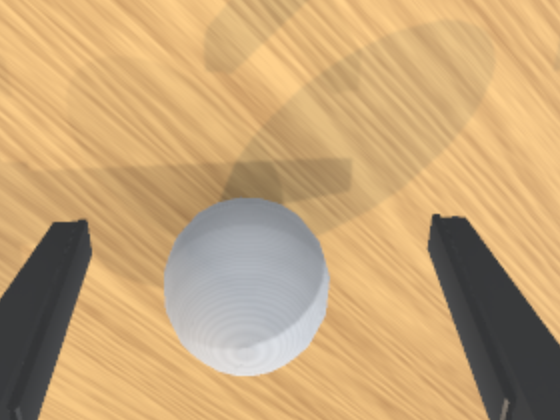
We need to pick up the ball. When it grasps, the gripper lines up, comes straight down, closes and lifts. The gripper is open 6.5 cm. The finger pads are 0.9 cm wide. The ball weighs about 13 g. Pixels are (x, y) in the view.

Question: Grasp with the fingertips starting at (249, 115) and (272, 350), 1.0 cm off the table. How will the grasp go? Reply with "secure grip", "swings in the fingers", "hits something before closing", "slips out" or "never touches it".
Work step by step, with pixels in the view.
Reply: Way in: clear.
The fingers overlap it by 2.4 cm from their tips.
Width at the pads: 3.3 cm
Once gripped, the pads press on it head-on.
Weight: about 13 g
Center of mass: (246, 281), 0.4 cm horizontally from the middle of where it's gripped
The pads can hold that.
Answer: secure grip
